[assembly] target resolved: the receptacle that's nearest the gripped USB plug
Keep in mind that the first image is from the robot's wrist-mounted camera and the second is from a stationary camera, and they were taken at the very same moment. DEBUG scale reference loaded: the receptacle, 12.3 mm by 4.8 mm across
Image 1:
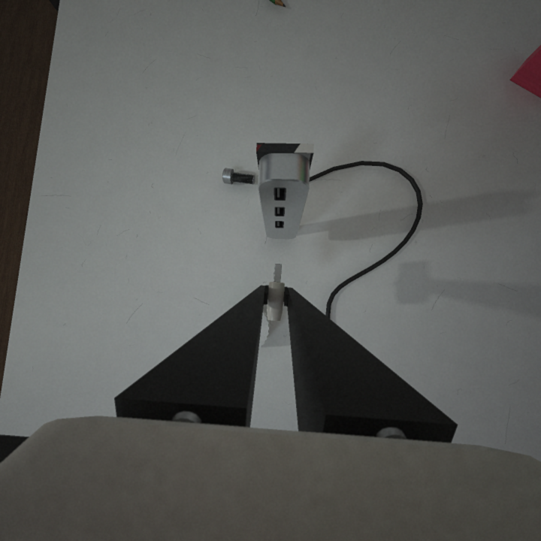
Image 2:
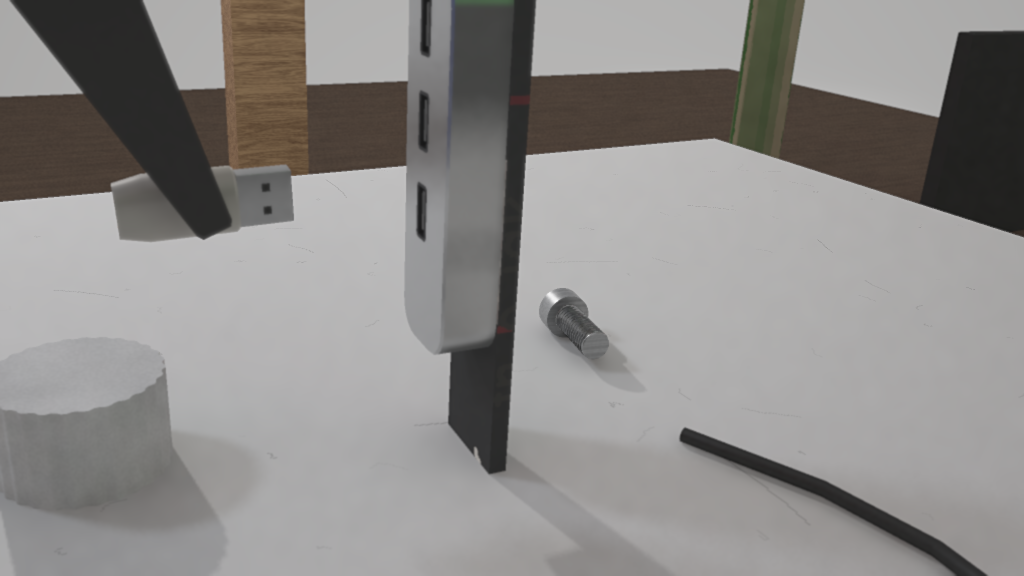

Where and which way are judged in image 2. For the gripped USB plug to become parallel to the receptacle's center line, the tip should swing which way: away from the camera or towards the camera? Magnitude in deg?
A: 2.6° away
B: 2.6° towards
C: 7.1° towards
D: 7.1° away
A
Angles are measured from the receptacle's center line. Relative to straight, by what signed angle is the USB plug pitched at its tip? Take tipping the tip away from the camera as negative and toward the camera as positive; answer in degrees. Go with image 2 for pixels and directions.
+2.6°
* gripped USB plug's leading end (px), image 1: (278, 265)
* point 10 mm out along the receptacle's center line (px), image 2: (382, 215)
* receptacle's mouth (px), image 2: (421, 211)
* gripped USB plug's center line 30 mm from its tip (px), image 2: (148, 208)
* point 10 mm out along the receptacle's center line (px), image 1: (278, 237)
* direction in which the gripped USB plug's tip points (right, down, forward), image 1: [0.08, -0.99, 0.12]
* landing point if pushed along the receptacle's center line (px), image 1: (279, 220)
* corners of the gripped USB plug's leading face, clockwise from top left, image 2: (286, 164), (290, 170), (294, 221), (290, 214)
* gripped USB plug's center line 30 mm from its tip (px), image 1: (274, 309)
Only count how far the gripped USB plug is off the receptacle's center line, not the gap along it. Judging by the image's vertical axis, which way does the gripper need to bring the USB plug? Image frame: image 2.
Down
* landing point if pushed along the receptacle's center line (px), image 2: (422, 183)
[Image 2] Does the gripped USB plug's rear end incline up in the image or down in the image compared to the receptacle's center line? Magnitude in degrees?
down, 2.1°
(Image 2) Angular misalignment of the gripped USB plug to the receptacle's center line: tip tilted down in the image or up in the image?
up
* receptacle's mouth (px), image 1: (279, 224)
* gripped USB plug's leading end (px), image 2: (290, 192)
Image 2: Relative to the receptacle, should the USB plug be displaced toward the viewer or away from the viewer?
Away from the viewer
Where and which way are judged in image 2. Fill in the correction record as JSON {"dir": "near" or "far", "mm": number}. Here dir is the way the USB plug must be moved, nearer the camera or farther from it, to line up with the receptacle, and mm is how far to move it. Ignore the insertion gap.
{"dir": "far", "mm": 2}
